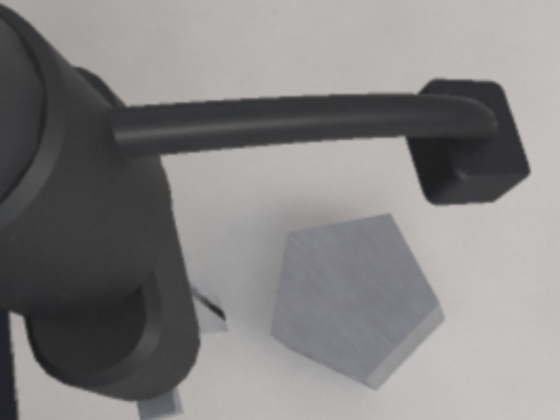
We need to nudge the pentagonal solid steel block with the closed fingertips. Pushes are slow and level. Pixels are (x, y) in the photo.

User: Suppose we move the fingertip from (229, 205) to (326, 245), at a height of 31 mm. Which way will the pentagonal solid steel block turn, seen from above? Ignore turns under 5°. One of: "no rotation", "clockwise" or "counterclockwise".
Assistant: clockwise
